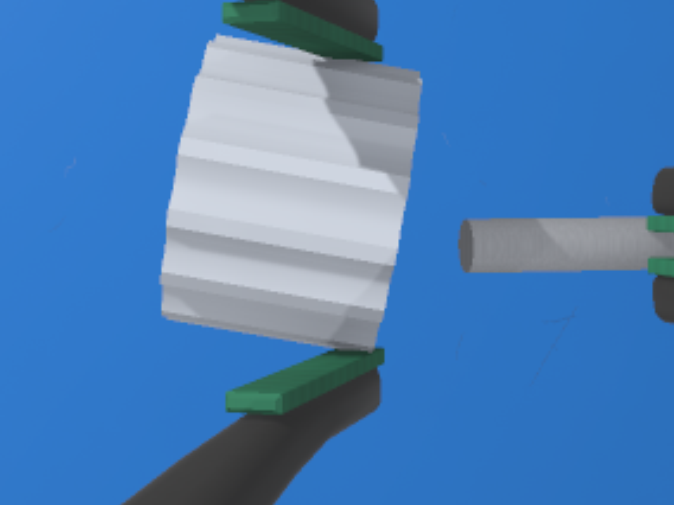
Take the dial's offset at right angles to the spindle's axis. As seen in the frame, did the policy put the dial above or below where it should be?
Above

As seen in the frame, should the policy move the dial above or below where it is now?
Below

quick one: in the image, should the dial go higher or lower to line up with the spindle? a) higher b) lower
b

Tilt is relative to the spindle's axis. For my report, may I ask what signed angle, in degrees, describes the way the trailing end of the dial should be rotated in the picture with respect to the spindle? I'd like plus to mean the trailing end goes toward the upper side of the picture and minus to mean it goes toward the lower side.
-10.8°

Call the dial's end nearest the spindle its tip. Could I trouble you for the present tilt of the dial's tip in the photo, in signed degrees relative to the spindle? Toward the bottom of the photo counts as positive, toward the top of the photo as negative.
+10.8°

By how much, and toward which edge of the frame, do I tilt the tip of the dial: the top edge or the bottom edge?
10.8° toward the top edge

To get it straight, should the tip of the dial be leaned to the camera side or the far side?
Lean it 8.5° to the far side.
